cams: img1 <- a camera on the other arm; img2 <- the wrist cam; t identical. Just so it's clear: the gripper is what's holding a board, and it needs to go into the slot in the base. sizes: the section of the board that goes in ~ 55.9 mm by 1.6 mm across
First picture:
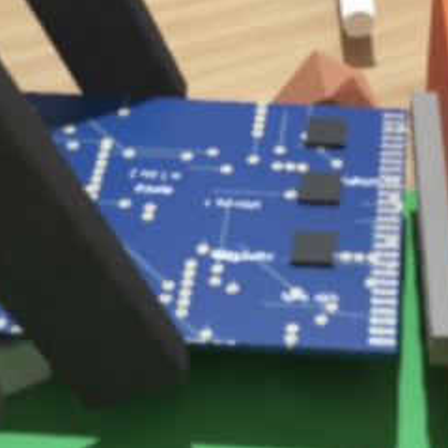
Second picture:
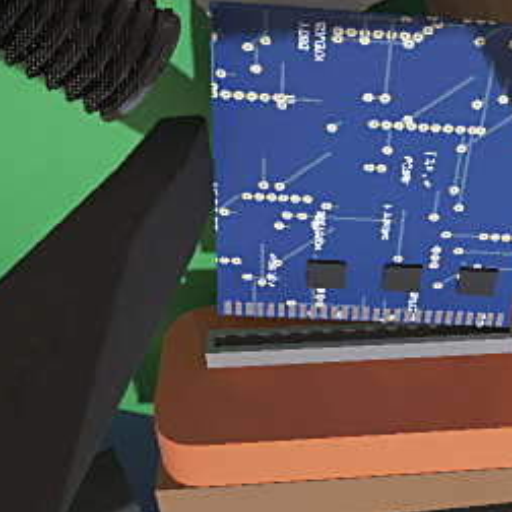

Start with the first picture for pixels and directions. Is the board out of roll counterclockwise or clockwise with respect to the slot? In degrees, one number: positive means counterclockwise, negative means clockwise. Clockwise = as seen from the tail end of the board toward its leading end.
-3

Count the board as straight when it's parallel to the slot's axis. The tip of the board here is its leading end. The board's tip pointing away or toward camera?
toward

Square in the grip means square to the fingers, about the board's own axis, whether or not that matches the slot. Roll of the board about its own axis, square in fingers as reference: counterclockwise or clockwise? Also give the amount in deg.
3° clockwise

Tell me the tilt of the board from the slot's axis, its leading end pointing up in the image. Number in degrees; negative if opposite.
-2

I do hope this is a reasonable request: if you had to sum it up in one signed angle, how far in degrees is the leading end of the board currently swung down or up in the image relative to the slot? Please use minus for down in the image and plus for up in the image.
-2°

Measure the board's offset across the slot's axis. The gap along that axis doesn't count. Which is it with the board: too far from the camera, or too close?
Too far from the camera, 1 mm.

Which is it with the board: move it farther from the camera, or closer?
Move it closer to the camera, 1 mm.

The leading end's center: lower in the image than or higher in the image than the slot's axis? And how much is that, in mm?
1 mm lower

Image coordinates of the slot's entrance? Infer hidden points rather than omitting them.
(419, 215)

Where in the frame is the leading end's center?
(402, 223)

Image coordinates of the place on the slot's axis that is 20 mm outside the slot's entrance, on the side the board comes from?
(290, 214)

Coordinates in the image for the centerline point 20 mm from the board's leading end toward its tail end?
(274, 217)

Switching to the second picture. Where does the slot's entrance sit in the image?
(364, 334)

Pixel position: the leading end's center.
(365, 318)

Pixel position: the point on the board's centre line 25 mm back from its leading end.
(375, 226)

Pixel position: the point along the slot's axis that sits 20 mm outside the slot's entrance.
(364, 263)

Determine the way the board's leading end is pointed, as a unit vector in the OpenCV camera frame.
[-0.12, 0.79, 0.60]

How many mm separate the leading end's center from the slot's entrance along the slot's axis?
3 mm

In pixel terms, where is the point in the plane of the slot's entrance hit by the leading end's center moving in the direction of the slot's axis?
(365, 326)

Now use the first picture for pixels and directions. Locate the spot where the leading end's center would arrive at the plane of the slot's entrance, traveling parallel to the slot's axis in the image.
(418, 223)
